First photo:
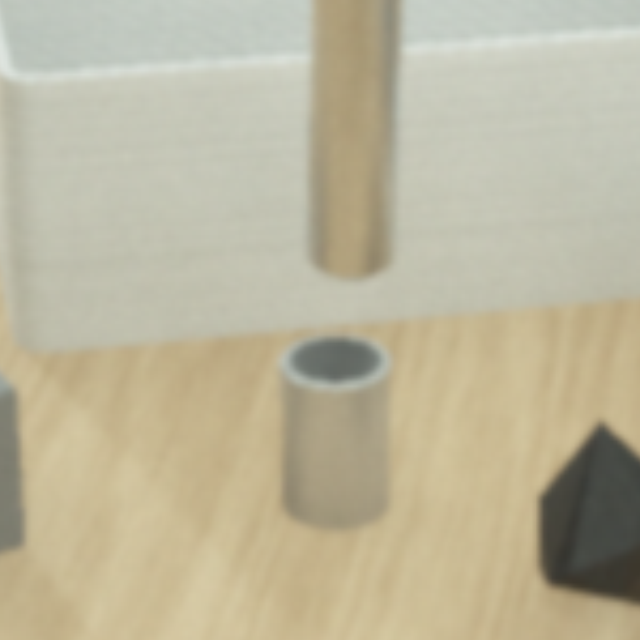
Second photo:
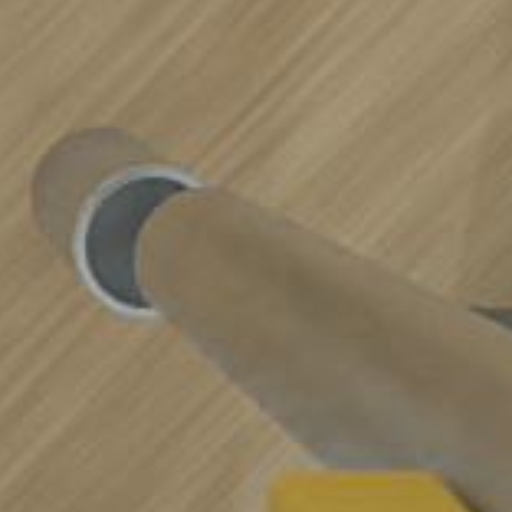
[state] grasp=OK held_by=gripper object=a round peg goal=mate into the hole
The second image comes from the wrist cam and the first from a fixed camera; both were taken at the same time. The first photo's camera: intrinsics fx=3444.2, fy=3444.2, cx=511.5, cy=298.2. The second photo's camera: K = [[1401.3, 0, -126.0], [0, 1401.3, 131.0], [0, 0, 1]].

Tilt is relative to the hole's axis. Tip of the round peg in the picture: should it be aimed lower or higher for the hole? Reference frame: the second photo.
higher

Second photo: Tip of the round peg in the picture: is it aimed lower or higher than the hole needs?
lower

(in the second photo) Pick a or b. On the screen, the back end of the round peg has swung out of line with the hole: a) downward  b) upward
b

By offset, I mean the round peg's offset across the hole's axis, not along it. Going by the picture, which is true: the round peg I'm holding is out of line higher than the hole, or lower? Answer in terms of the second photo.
higher

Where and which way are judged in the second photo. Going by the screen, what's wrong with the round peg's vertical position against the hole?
It's high

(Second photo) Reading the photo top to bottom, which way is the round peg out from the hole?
Toward the top
